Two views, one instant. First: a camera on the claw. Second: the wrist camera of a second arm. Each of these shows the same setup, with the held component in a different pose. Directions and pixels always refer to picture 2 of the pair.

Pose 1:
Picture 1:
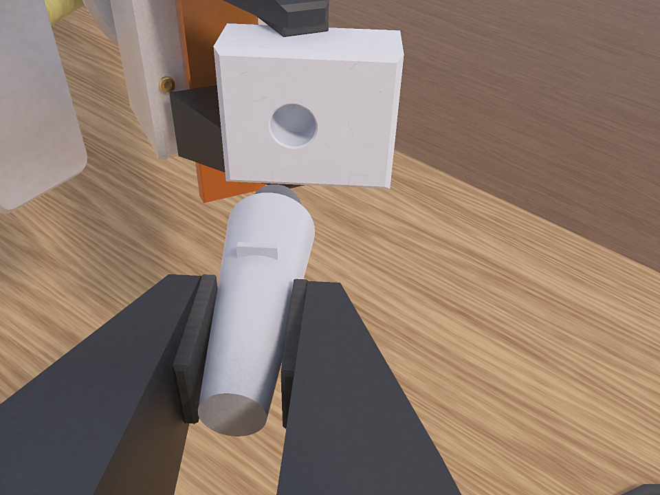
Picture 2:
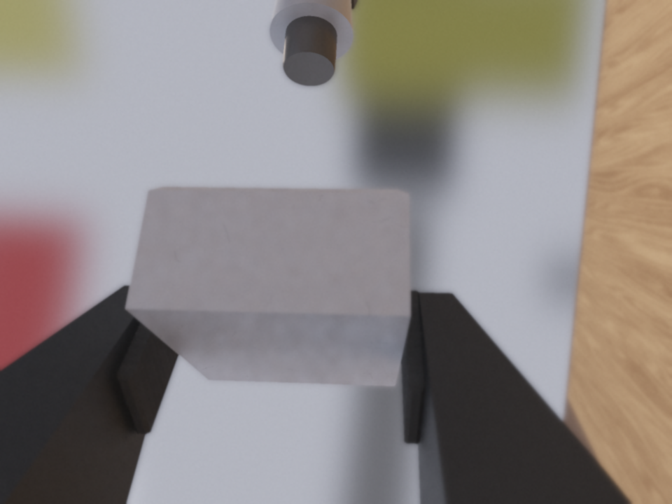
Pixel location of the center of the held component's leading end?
[308, 70]

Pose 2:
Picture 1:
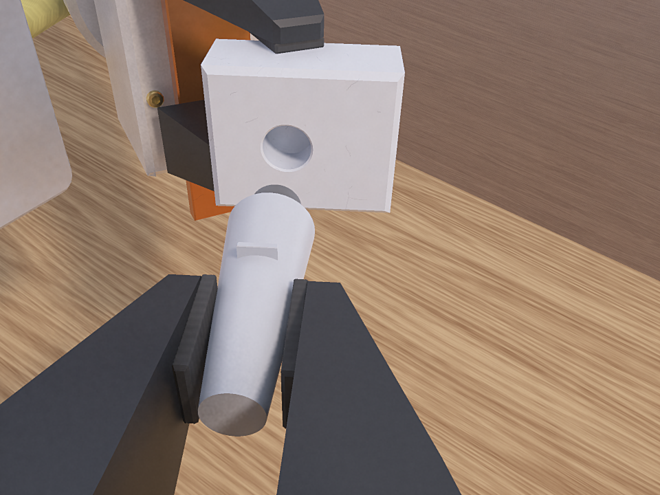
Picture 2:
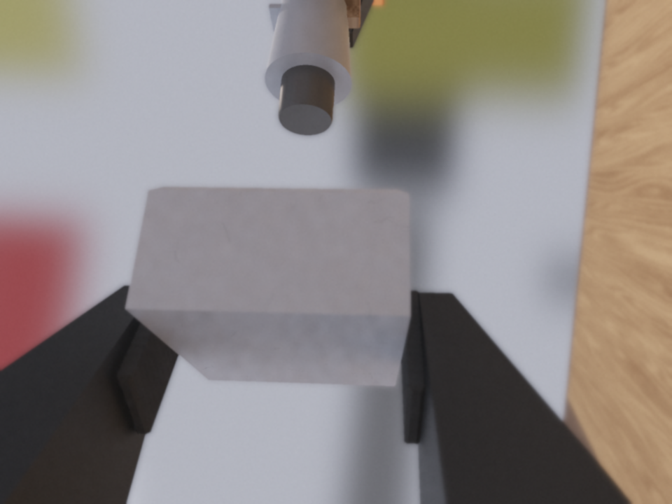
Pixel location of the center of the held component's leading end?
[305, 120]

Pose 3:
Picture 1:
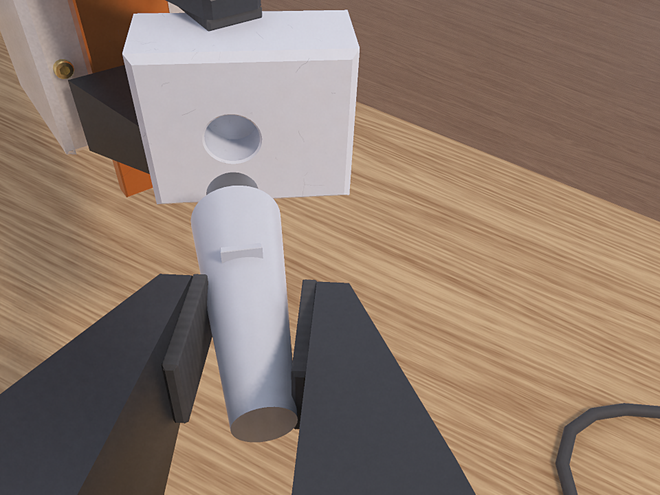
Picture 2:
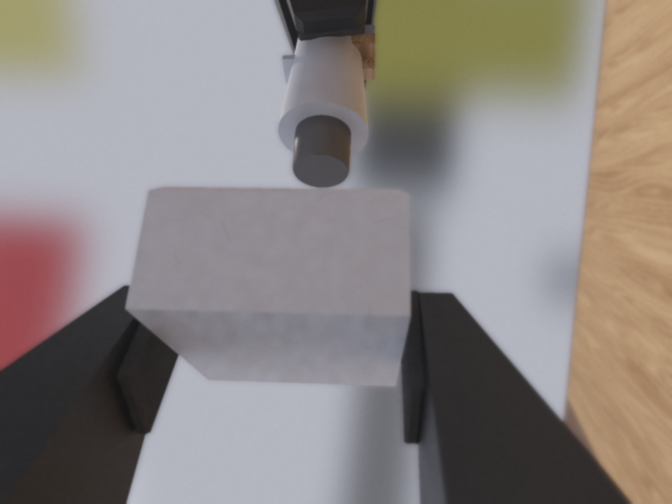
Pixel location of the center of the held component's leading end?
[320, 172]

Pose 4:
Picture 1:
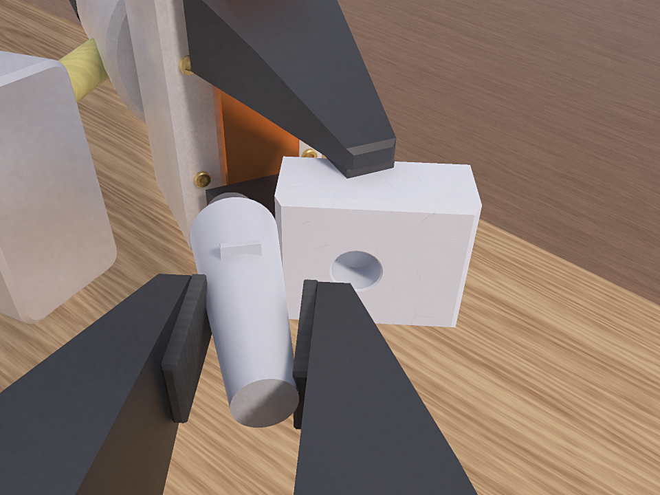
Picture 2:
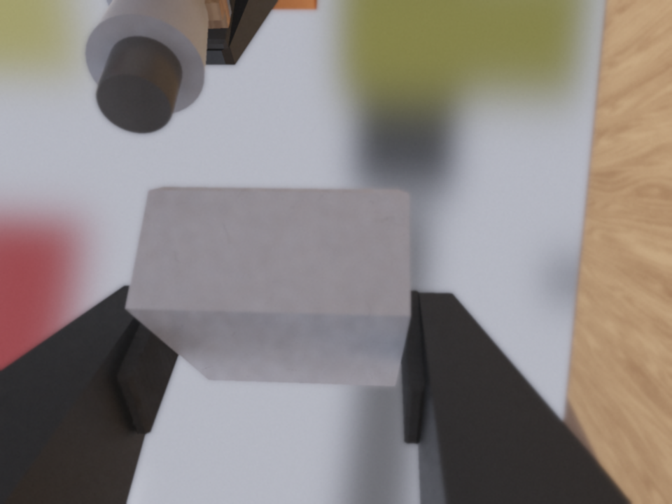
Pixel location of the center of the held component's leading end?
[134, 105]
